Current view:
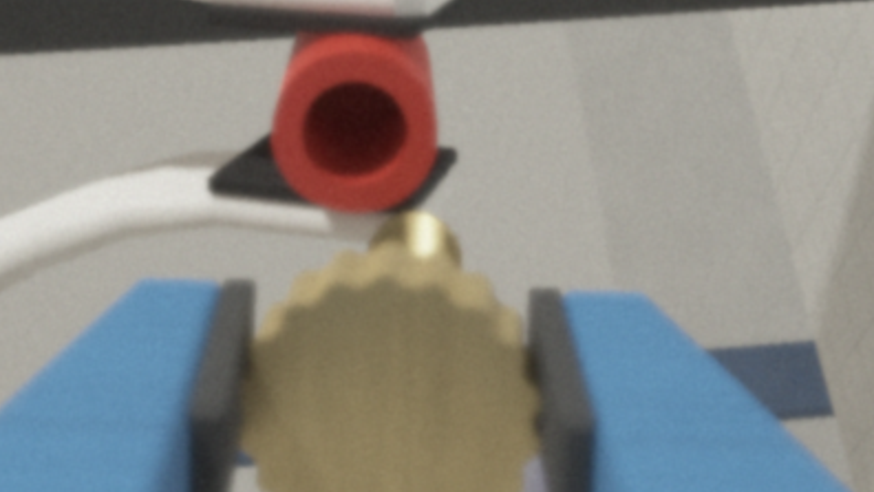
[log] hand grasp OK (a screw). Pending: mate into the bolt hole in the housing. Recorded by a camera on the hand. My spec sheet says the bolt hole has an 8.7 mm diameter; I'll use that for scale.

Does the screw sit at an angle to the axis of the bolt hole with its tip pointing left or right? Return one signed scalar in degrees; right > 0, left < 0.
4

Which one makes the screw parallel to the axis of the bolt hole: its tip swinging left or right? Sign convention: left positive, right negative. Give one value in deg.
4
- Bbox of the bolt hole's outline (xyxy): [301, 80, 408, 184]

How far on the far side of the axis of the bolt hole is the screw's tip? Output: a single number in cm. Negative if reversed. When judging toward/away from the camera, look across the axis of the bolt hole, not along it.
1.03

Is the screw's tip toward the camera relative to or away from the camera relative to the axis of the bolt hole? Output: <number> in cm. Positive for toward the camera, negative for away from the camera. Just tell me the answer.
-1.03
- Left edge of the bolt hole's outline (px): (301, 132)
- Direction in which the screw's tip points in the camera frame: [0.09, -0.16, 0.98]
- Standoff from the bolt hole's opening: 0.04 cm

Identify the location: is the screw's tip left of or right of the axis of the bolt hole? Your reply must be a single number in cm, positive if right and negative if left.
0.49

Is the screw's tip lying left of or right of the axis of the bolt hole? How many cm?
0.49 cm right
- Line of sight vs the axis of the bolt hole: 16°
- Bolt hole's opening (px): (354, 132)
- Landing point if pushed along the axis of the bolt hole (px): (414, 255)
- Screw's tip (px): (414, 256)
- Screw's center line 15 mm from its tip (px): (402, 329)
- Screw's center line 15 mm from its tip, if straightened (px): (418, 329)
